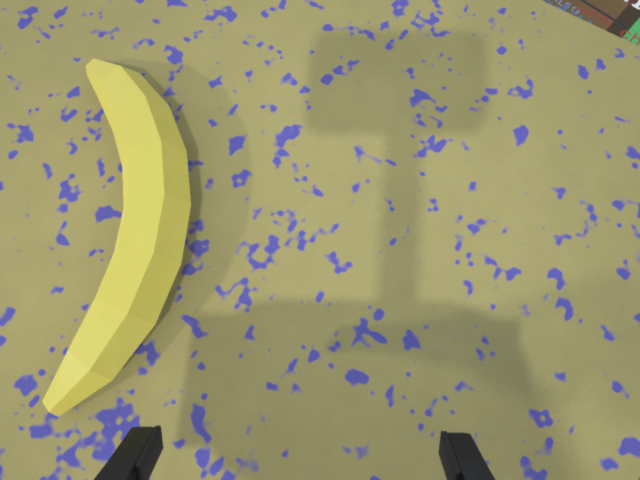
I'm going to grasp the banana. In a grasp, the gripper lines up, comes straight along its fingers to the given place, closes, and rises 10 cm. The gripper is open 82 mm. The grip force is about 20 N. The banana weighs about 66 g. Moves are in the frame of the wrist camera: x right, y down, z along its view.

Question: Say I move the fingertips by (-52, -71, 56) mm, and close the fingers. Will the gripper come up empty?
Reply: No

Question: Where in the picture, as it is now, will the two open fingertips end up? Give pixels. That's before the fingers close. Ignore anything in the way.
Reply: (85, 209) and (279, 211)

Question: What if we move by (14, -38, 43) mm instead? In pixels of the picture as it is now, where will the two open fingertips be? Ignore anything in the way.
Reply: (237, 290) and (446, 294)
